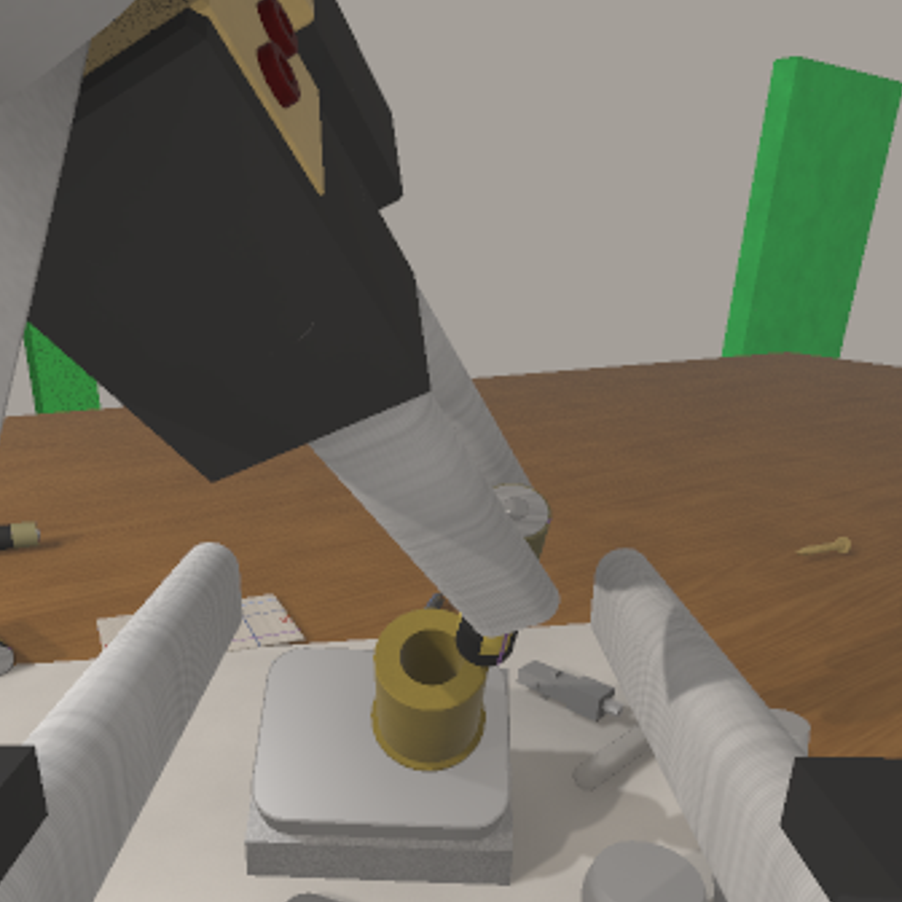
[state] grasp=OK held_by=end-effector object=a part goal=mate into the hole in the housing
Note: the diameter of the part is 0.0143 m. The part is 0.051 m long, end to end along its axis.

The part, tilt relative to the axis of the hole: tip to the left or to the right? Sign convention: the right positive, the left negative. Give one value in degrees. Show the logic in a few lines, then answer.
Tip at (484, 641)
50 mm back along its center line: (514, 510)
If it were straight, that would be at (505, 513)
The difference has a component of 8.7 px to the right
At about 5.26 px/mm, that's 8.7 / 5.26 = 1.7 mm
Its tail end leans asin(1.7 / 50) = 2° that way, so its tip points to the left
Answer: -2

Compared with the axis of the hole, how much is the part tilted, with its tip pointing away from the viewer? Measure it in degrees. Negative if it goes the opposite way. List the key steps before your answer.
If it were straight, the part would be seen about 30° from end-on
It's seen about 31° from end-on
Its tail end leans 31 - 30 = 1° away from the viewer, so its tip points toward the viewer
Answer: -1

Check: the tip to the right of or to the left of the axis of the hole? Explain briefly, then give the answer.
Tip at (484, 641), hole at (431, 656)
Gap along the axis ≈ 7.2 mm
Pushed straight in, it lands at (482, 655)
Its miss has a component of 50.2 px to the right
Scale that way ≈ 3.99 px/mm
Offset = 50.2 / 3.99 = 12.6 mm
Answer: Right
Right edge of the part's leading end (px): (513, 645)
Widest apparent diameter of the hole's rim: 64 px
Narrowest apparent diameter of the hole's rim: 56 px
